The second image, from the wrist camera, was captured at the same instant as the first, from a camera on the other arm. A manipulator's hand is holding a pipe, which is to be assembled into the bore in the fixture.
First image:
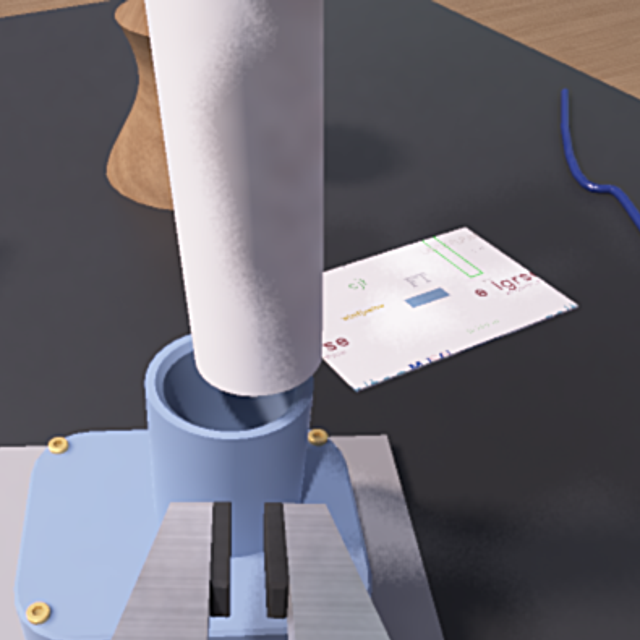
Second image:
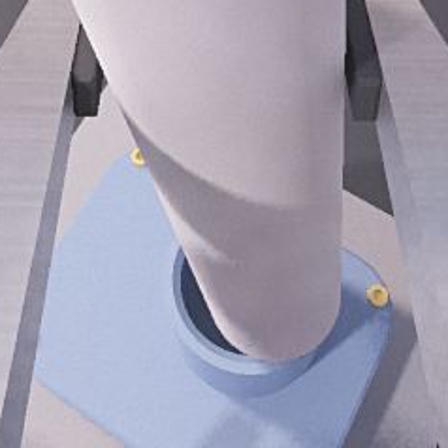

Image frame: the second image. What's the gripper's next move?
Tilt the pipe's upper end 5.0° right and 2.3° down in the image, pivoting on its lower end. Move the pipe 3.9 mm left and 3.1 mm up in the image. Then push it straight in.
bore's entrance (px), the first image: [229, 379]
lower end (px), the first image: [258, 352]
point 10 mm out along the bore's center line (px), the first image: [230, 335]
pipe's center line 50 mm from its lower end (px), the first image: [238, 57]
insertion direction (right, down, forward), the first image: [0.00, 0.71, 0.70]
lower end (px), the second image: [273, 289]
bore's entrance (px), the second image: [248, 279]
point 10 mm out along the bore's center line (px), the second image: [249, 265]
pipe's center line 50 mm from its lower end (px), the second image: [252, 186]
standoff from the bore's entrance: 6.5 mm
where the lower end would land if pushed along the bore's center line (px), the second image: [272, 297]
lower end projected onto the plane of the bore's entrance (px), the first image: [257, 381]
